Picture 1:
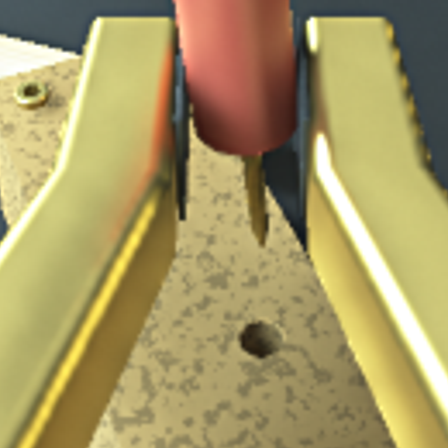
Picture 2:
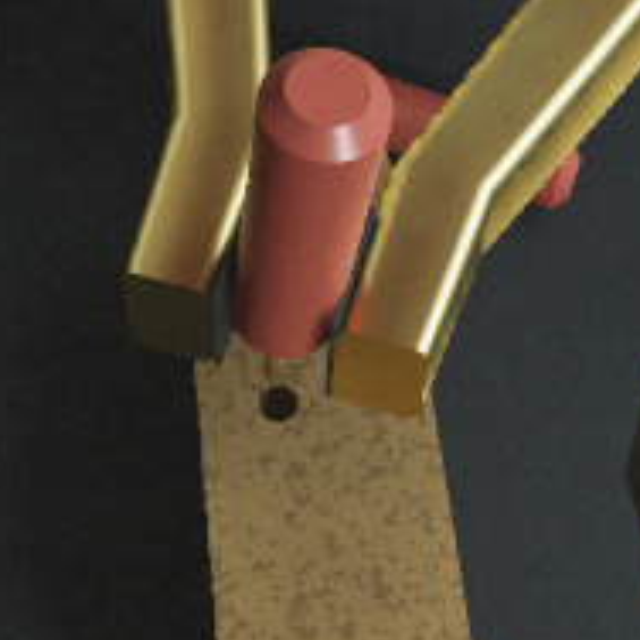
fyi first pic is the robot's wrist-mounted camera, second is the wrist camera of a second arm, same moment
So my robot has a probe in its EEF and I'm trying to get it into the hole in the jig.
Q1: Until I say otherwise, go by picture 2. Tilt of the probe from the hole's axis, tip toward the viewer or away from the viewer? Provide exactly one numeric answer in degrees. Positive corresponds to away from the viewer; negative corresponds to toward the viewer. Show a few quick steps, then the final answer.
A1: If it were straight, the probe would be seen about 29° from end-on
It's seen about 23° from end-on
Its rear end leans 29 - 23 = 6° toward the viewer, so its tip points away from the viewer
So: 6
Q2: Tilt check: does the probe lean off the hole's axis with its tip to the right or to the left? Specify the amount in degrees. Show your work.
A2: Tip at (270, 381)
50 mm back along its center line: (318, 141)
If it were straight, that would be at (276, 92)
The difference has a component of 42.1 px to the right
At about 11.99 px/mm, that's 42.1 / 11.99 = 3.5 mm
Its rear end leans asin(3.5 / 50) = 4° that way, so its tip points to the left
So: 4 degrees left
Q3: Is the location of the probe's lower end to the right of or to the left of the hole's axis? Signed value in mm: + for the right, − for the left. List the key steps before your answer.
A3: Tip at (270, 381), hole at (277, 403)
Gap along the axis ≈ 11.3 mm
Pushed straight in, it lands at (268, 426)
Its miss has a component of 7.9 px to the left
Scale that way ≈ 8.33 px/mm
Offset = 7.9 / 8.33 = 0.9 mm
So: -0.9
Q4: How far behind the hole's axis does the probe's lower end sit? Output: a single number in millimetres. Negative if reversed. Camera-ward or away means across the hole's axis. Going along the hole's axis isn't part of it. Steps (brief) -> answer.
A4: Picture 2: tip at (270, 381), hole at (277, 403)
Picture 1: tip at (262, 247), hole at (261, 338)
Let g be the gap along the axis, d the offset away from picture 2's camera, and s the offset to the right in picture 2
s ≈ -0.9 mm
In picture 2 it looks 2.4 mm out along the axis: 0.47 g + 0.88 d + 0.01 s = 2.4
In picture 1 it looks 9.3 mm out along the axis: 0.59 g - 0.77 d - 0.23 s = 9.3
Solving: g = 11.2 mm, d = -3.2 mm
So: -3.2
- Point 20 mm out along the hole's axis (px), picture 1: (262, 217)
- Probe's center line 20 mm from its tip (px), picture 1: (245, 106)
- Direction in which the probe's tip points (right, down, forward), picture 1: [0.10, 0.85, 0.52]
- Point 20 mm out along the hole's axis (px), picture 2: (280, 316)
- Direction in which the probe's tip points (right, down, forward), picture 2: [-0.02, 0.48, 0.88]
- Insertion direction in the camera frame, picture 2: [0.05, 0.56, 0.83]
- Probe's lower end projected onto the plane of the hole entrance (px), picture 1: (261, 313)
